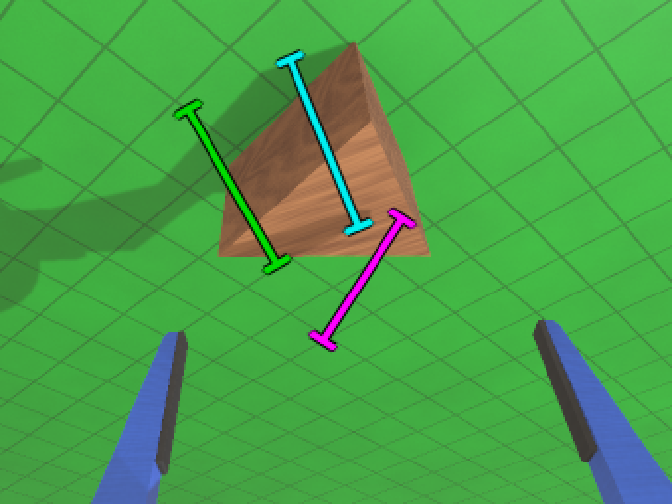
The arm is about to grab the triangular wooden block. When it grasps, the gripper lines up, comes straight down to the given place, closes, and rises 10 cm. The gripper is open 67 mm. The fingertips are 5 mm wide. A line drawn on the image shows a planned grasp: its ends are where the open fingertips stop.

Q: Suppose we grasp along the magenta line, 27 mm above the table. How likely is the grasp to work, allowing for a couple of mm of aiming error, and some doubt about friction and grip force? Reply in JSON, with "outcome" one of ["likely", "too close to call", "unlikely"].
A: {"outcome": "unlikely"}
